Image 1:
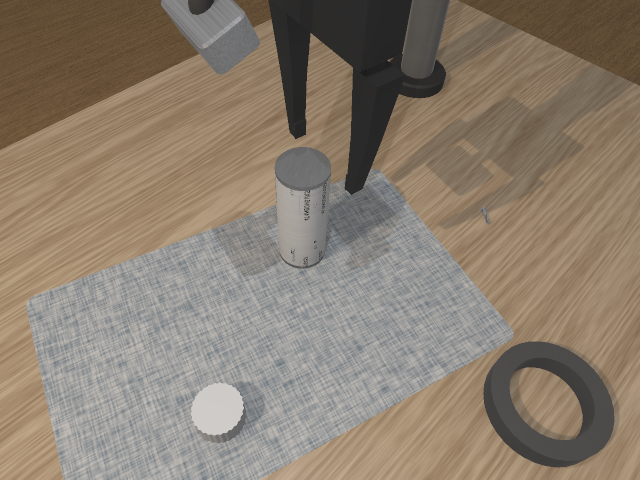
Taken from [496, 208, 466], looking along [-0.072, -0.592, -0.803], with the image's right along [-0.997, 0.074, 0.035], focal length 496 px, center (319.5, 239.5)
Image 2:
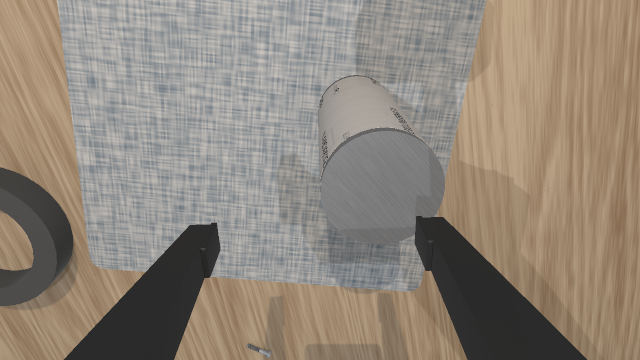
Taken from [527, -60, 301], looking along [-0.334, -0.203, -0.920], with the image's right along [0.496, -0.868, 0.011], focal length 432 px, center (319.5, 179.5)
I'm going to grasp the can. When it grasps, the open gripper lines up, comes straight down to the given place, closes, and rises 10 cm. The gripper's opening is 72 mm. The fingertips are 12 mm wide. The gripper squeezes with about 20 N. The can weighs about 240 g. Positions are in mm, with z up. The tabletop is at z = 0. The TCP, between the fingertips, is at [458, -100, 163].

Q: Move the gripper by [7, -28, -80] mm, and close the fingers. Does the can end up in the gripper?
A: Yes.
